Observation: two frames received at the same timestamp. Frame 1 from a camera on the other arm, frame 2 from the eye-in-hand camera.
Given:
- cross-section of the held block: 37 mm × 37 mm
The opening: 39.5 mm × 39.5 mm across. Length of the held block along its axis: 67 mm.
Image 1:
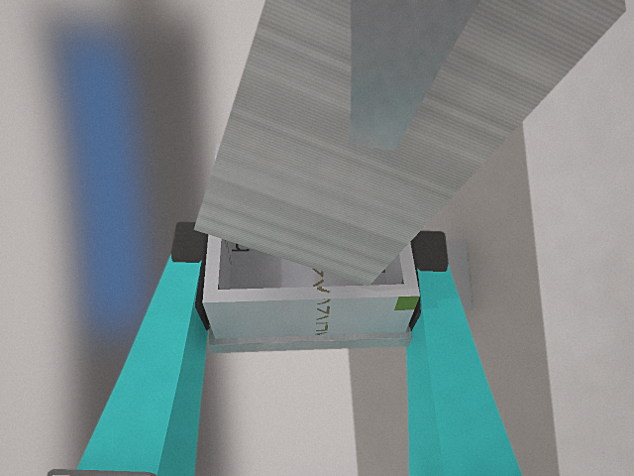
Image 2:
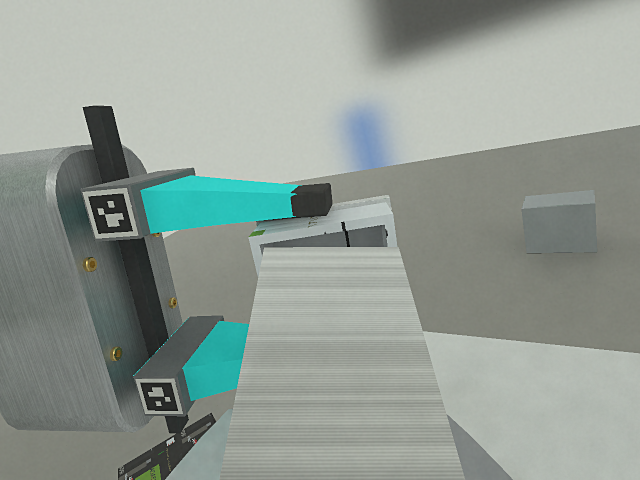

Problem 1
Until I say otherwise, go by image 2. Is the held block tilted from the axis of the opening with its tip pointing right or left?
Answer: left
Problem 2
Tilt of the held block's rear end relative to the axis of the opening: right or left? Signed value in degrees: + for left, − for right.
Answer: -4
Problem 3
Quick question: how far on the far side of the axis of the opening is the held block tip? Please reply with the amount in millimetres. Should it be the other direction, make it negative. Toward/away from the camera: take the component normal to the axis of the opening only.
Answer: -2.5
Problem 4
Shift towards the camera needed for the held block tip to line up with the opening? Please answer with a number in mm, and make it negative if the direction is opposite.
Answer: -2.5
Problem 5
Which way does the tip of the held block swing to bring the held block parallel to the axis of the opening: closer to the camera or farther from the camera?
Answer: farther
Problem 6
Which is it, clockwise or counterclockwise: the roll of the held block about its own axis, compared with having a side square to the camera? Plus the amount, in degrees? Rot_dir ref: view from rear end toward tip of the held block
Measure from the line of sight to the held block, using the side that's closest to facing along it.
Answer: clockwise, 2°
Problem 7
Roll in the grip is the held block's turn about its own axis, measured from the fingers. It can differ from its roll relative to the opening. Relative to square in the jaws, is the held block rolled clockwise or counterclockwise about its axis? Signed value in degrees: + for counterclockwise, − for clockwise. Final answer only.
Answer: 0
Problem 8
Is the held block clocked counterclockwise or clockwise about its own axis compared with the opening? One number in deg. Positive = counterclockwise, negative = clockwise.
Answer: -11
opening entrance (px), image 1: (308, 212)
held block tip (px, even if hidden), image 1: (297, 193)
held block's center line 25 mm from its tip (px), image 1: (341, 112)
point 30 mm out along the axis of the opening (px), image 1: (309, 114)
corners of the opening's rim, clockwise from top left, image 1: (227, 151), (382, 148), (404, 284), (217, 289)
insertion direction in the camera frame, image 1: [-0.02, 0.56, 0.83]
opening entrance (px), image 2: (331, 292)
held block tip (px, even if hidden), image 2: (330, 294)
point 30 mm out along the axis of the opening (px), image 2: (328, 342)
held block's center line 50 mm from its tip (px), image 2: (336, 468)
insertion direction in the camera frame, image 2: [0.05, -0.28, 0.96]
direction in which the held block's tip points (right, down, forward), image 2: [0.00, -0.58, 0.82]
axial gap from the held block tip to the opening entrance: 6.8 mm
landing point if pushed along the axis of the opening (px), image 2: (330, 285)
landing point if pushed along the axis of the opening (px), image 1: (297, 212)
